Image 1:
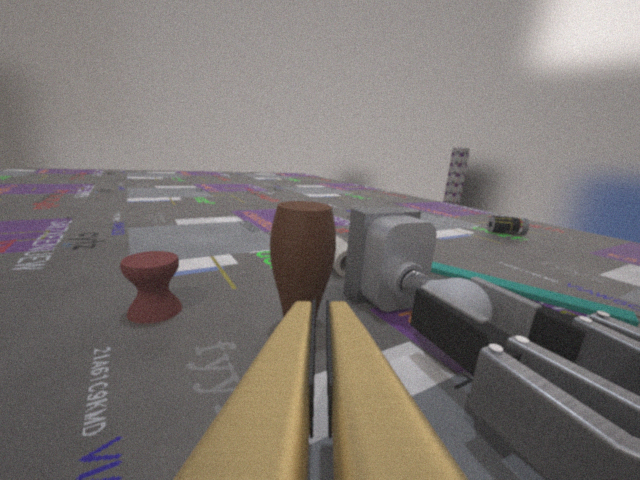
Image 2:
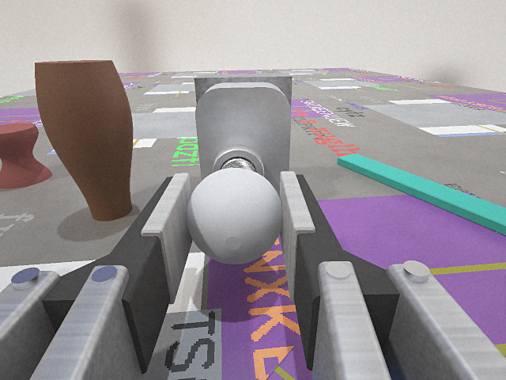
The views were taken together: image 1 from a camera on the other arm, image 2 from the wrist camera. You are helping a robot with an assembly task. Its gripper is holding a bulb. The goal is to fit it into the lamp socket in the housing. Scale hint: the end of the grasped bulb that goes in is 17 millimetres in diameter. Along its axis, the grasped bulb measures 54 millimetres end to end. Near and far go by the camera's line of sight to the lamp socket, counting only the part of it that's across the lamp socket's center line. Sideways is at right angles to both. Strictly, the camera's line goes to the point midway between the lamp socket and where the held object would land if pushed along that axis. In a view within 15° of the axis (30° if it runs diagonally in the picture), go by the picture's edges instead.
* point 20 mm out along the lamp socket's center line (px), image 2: (236, 192)
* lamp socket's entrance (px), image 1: (410, 281)
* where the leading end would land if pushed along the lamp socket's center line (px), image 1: (410, 281)
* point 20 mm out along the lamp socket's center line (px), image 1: (432, 294)
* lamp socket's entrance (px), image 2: (238, 174)
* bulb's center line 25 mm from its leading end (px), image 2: (236, 199)
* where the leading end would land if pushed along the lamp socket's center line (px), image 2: (238, 173)
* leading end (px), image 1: (411, 282)
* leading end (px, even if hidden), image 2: (238, 174)
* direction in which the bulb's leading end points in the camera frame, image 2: [-0.02, -0.43, 0.90]
